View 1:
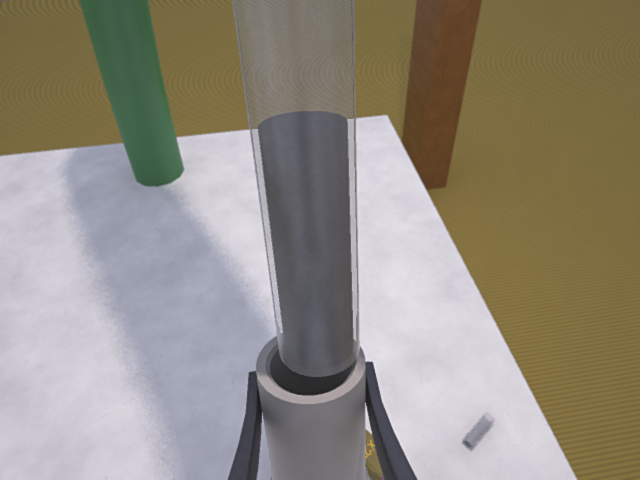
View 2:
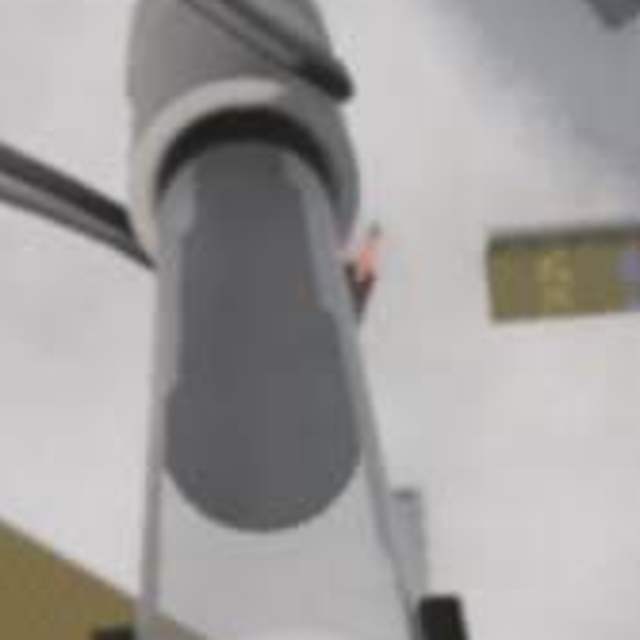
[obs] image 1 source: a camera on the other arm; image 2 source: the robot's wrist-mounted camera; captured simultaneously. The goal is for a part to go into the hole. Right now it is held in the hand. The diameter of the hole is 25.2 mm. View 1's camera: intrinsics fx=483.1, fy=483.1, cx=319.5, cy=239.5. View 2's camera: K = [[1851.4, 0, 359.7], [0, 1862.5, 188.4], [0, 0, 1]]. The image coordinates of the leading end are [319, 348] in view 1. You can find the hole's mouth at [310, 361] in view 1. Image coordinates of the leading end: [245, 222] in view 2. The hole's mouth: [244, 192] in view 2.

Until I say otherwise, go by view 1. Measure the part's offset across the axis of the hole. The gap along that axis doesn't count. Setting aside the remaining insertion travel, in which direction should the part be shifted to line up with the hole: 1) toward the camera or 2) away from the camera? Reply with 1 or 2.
1
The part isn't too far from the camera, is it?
Yes, it is.
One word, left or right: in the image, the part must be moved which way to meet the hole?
left
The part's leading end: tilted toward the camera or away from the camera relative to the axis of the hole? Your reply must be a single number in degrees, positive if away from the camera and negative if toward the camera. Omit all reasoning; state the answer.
1
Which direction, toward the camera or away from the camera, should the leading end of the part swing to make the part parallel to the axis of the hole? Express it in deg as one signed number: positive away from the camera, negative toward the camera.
-1
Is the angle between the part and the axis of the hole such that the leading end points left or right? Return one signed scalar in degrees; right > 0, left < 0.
1
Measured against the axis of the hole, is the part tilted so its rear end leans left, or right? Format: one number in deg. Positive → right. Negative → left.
-1
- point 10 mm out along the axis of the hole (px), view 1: [308, 335]
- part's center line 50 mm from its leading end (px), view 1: [308, 201]
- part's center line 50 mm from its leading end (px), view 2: [257, 367]
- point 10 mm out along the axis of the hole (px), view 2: [247, 217]
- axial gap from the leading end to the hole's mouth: 2.8 mm
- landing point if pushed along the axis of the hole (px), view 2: [244, 216]
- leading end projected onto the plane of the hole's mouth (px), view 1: [320, 355]
